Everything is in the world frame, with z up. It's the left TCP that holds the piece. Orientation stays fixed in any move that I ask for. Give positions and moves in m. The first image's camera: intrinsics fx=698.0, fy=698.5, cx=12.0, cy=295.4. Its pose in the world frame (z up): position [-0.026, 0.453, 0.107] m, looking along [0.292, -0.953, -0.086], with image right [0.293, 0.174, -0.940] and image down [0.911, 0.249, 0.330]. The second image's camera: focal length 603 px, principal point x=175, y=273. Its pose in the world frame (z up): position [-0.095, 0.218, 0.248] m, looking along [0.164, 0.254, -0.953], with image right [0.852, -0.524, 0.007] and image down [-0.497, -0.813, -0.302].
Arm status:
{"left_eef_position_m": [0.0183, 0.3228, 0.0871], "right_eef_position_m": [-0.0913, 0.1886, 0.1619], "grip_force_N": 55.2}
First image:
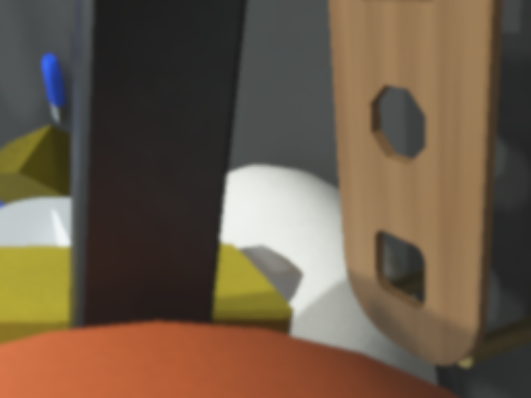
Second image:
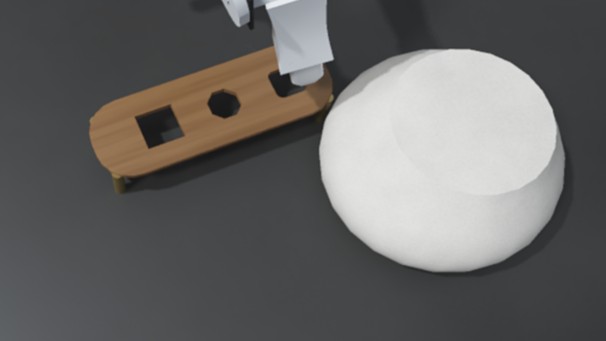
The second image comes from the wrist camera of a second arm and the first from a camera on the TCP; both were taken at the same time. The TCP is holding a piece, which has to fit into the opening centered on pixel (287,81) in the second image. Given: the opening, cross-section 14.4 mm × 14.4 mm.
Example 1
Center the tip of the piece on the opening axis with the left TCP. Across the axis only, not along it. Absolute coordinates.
[0.0202, 0.3338, 0.0871]
